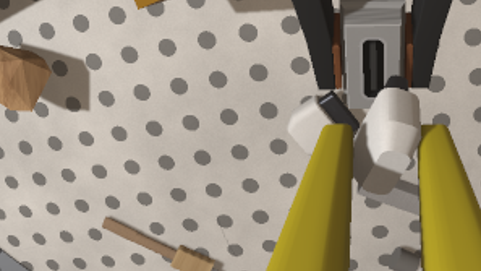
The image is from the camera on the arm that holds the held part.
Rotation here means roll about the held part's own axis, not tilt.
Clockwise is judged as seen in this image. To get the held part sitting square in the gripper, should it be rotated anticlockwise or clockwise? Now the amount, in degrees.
23 degrees anticlockwise
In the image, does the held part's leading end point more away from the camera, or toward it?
away
